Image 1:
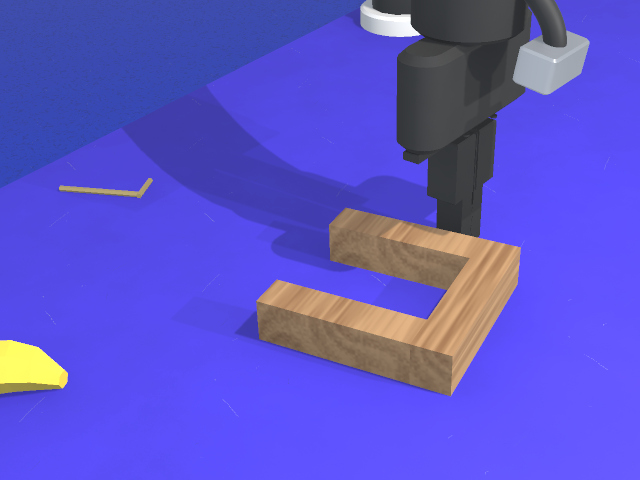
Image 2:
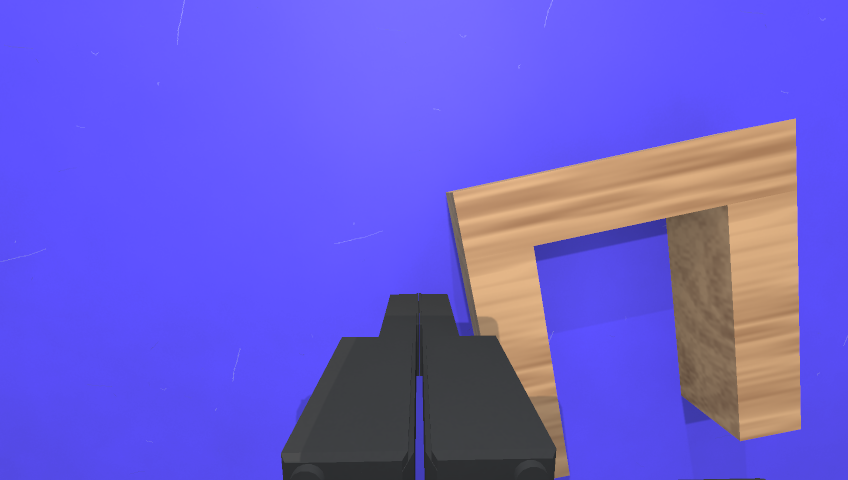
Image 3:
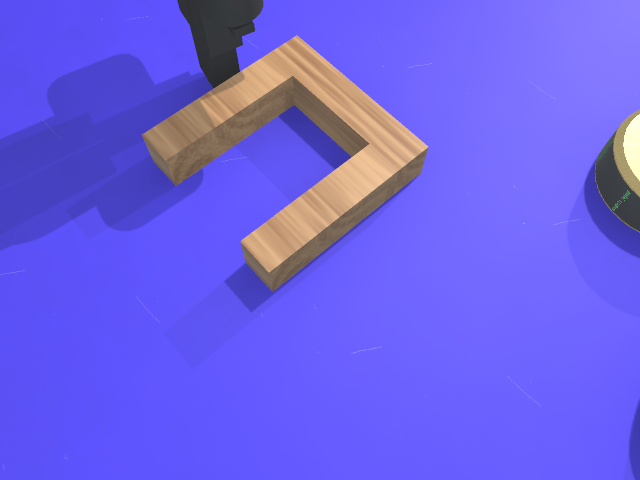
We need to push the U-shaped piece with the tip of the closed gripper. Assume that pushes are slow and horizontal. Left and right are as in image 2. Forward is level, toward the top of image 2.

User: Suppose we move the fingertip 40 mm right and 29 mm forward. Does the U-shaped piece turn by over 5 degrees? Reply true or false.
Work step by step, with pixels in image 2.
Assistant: The push goes from (419, 313) to (508, 251).
In image 2, it goes mostly right.
The center of mass is at (613, 281). Projected to the push's height, it's at (602, 276).
The push's line passes above the center of mass.
Pushing right, above the center of mass, turns it clockwise.
Answer: true
